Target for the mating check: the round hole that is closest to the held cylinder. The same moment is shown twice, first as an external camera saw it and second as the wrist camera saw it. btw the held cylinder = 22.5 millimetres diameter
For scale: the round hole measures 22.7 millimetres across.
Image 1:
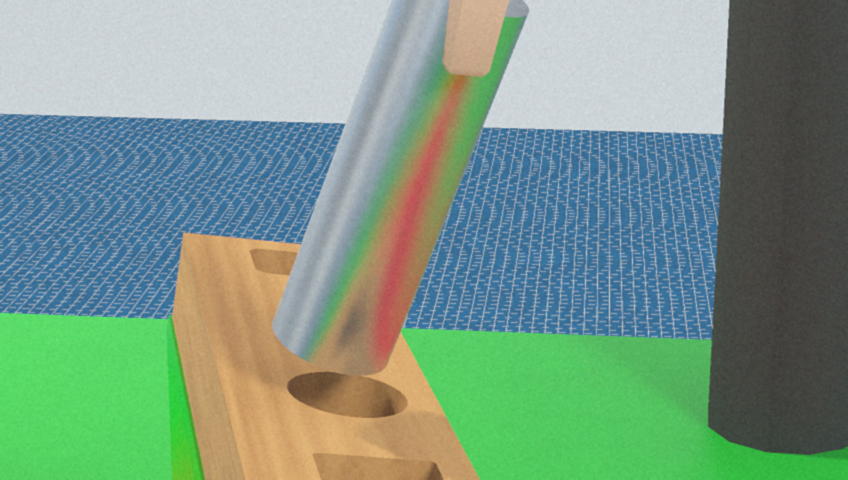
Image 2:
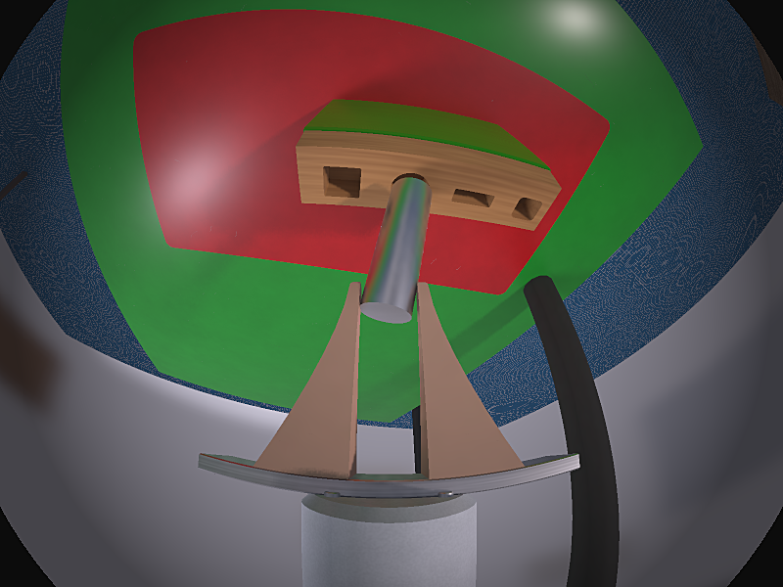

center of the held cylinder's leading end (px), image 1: x=330, y=341
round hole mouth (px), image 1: x=347, y=394
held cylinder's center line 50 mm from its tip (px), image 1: x=423, y=99
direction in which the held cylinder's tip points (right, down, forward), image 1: [-0.34, 0.86, 0.38]
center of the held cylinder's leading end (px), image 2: x=411, y=192
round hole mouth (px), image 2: x=410, y=188
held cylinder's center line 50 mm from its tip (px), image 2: x=394, y=269
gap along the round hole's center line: 10 mm
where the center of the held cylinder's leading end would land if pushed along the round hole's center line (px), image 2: x=410, y=182
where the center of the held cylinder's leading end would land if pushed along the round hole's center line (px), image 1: x=322, y=392

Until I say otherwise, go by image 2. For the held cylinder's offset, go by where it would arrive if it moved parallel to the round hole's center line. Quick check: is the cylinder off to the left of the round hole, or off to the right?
It's off to the right.

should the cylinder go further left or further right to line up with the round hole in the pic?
further left

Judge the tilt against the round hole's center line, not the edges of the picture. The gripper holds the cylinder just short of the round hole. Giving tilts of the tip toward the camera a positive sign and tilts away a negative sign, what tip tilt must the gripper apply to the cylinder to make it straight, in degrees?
-6°

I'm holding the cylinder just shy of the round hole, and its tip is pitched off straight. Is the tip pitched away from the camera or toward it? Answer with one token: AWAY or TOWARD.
TOWARD

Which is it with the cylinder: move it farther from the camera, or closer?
Move it farther from the camera, 5 mm.

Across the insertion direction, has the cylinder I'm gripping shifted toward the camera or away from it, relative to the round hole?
It has shifted toward the camera.

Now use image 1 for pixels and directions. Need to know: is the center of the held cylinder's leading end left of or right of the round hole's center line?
left

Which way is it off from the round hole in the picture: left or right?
Left

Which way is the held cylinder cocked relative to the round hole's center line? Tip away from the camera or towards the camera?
away

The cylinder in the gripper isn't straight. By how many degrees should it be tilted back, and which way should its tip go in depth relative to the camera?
8°, tip toward the camera
